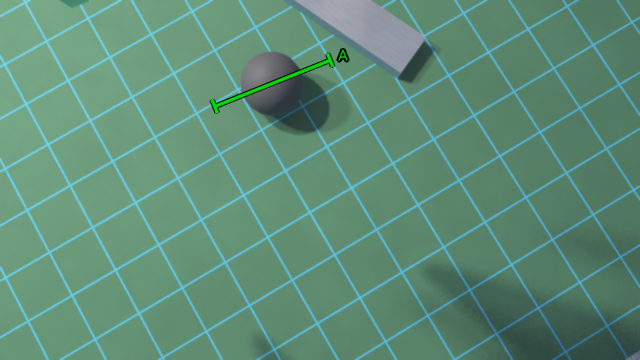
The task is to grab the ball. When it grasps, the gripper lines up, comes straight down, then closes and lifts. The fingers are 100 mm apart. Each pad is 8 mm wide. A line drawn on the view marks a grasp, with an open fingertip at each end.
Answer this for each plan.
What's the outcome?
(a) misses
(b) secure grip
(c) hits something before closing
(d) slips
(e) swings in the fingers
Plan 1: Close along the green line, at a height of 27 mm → b
